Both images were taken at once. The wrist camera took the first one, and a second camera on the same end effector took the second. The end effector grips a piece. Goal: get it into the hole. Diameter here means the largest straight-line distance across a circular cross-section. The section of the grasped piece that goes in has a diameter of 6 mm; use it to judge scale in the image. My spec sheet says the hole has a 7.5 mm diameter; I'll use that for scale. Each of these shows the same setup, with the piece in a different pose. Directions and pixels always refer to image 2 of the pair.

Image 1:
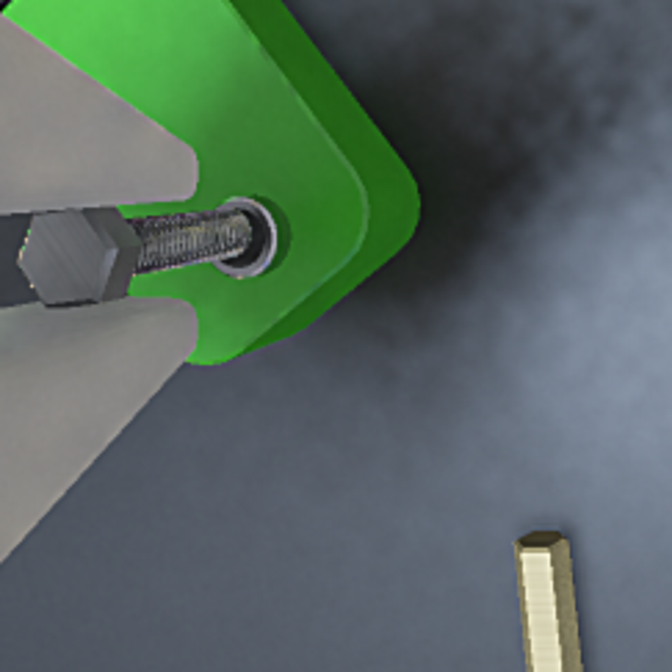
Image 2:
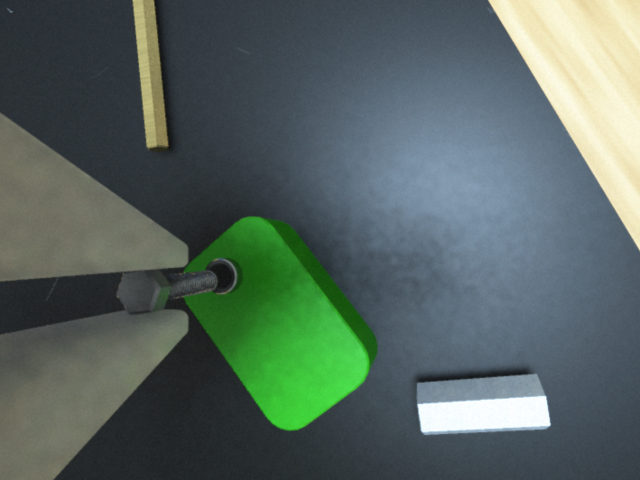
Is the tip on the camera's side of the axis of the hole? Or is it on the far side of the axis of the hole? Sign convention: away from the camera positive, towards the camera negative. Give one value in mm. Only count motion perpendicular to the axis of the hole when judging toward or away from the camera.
1.4
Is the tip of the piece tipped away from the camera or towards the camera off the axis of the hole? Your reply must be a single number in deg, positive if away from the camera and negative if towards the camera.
0.0
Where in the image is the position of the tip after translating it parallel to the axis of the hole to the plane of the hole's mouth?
(215, 280)

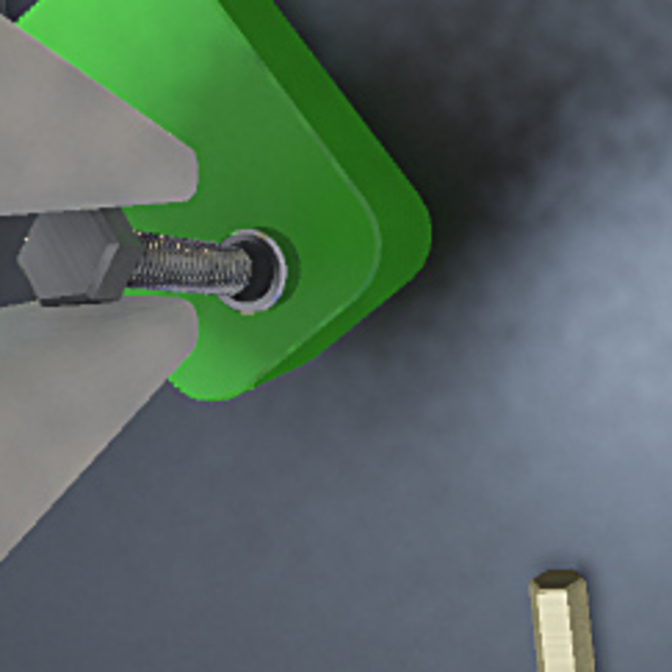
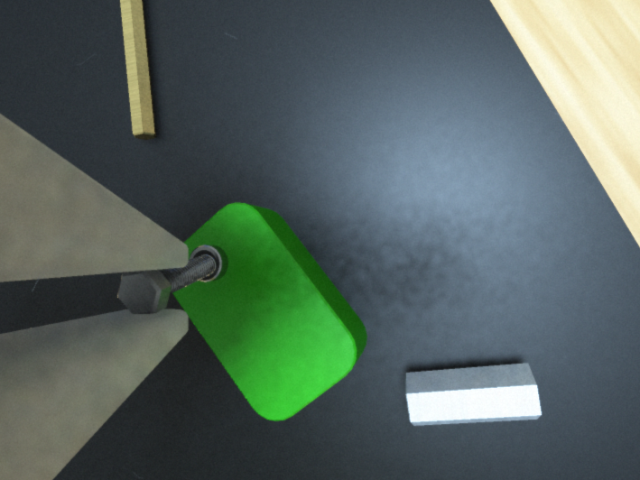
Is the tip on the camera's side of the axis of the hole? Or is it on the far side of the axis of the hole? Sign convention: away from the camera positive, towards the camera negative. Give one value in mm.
-1.4
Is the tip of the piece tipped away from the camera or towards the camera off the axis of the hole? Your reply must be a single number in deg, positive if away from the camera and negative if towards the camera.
0.0
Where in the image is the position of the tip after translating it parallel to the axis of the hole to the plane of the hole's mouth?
(208, 264)

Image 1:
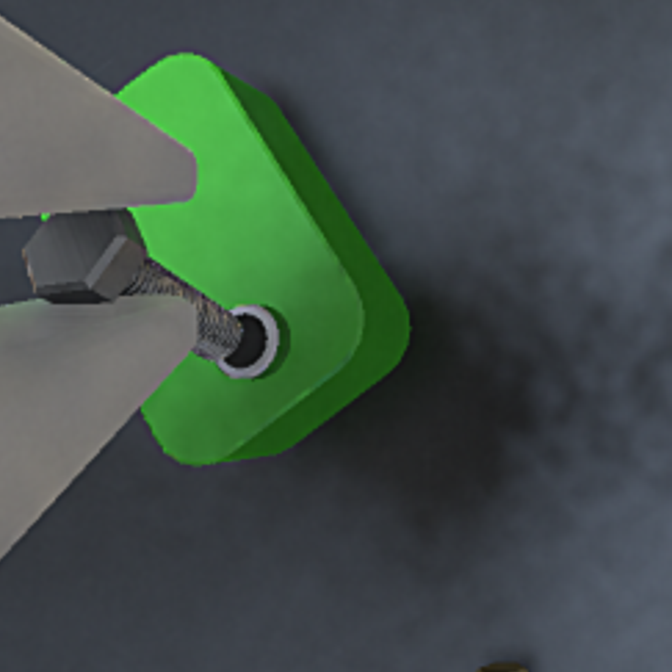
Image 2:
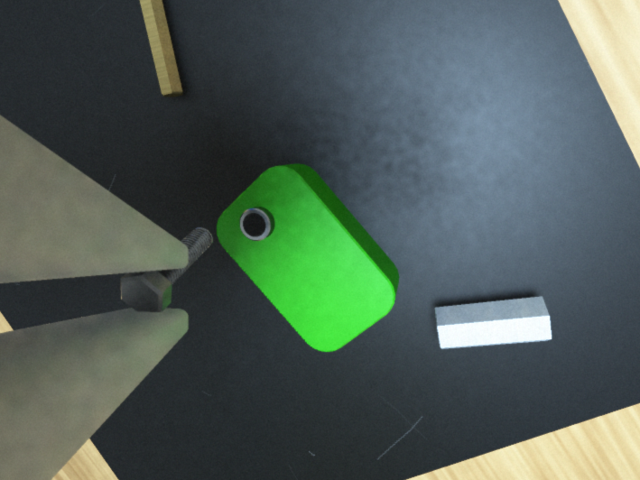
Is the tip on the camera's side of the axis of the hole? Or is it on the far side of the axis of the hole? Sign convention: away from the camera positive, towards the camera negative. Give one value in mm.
6.6
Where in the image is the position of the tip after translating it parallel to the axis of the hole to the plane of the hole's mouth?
(232, 225)

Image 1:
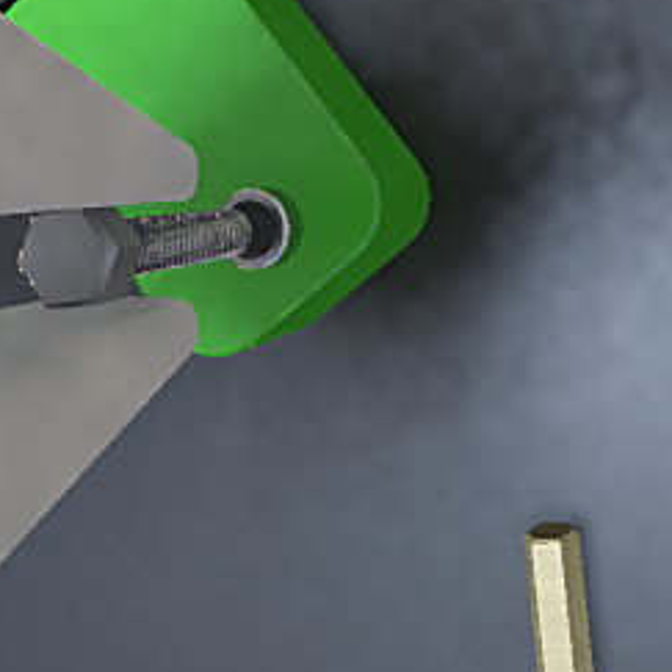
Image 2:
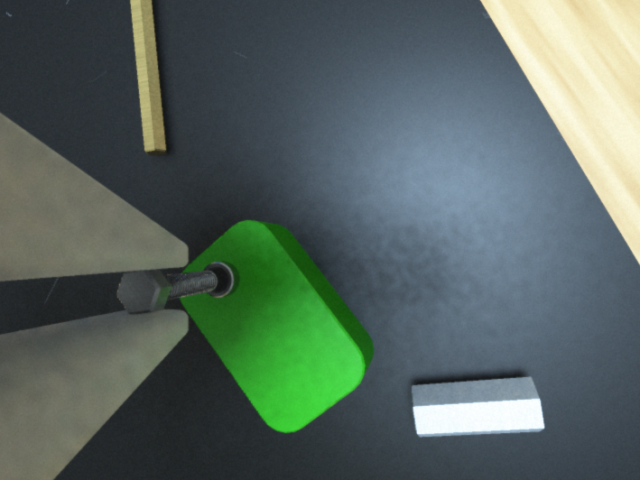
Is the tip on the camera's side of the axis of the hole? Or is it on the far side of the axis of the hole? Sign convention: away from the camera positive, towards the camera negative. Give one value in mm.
0.0
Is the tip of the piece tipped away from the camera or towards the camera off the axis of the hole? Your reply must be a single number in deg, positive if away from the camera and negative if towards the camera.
0.0
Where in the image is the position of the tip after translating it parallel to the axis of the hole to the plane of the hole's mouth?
(216, 279)

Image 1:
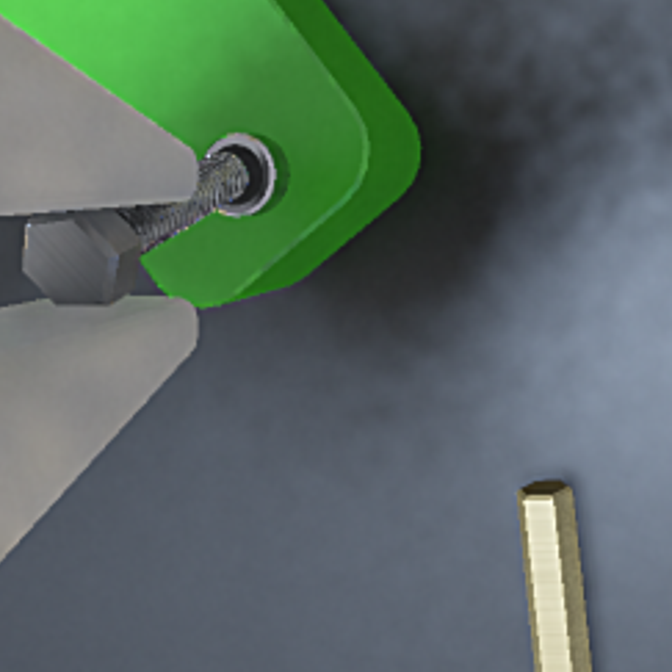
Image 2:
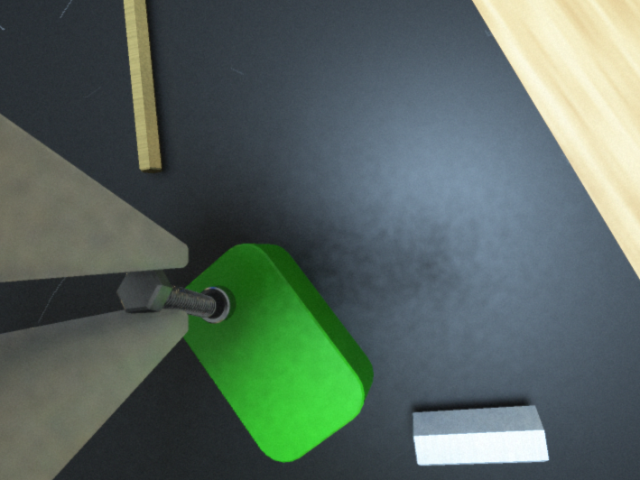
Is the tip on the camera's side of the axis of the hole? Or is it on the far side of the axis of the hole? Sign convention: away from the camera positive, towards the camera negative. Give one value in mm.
0.3
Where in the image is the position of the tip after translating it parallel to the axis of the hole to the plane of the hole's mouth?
(211, 305)
